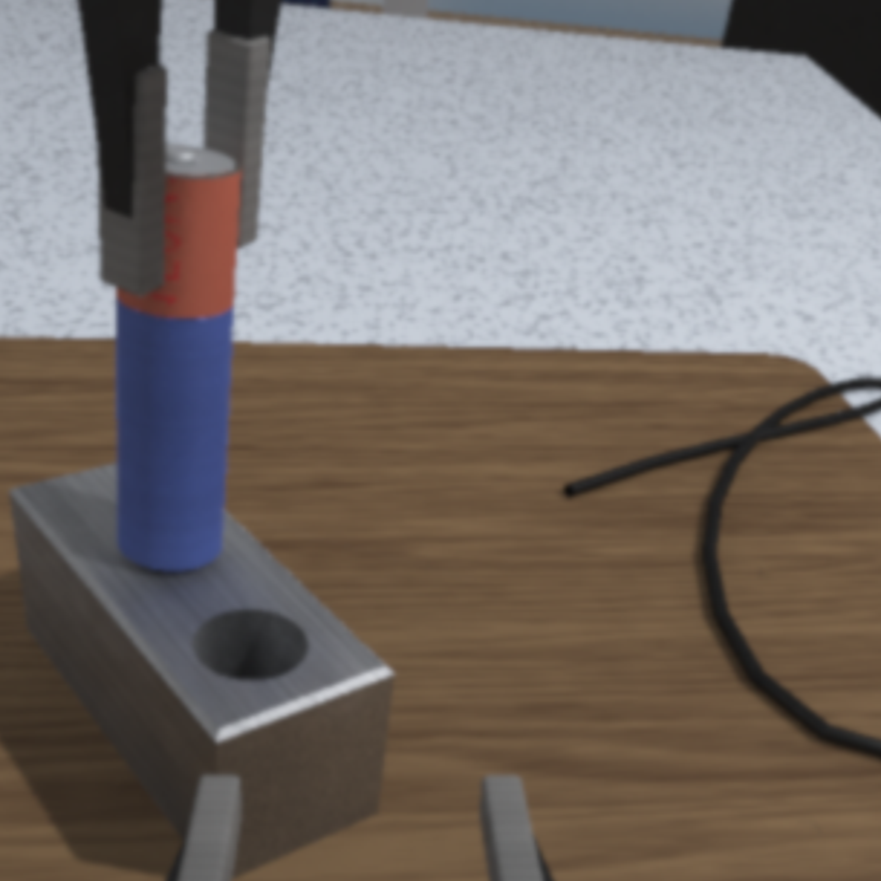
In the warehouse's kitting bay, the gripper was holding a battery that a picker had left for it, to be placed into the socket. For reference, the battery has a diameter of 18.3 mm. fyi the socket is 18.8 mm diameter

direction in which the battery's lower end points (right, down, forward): [-0.13, 0.80, 0.58]
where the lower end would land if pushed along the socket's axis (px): [170, 548]
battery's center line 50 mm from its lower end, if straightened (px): [160, 267]
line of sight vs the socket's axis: 52°
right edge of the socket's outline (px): [308, 643]
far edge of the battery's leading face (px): [171, 519]
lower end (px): [170, 544]
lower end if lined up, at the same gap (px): [250, 640]

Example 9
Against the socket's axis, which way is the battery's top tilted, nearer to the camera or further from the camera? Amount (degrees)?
further, 3°

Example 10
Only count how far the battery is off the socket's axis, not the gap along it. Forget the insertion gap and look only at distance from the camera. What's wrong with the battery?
Too far from the camera.

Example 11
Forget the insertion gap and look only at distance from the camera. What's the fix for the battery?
Move it toward the camera.

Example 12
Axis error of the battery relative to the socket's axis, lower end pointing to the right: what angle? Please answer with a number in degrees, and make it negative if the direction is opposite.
-3
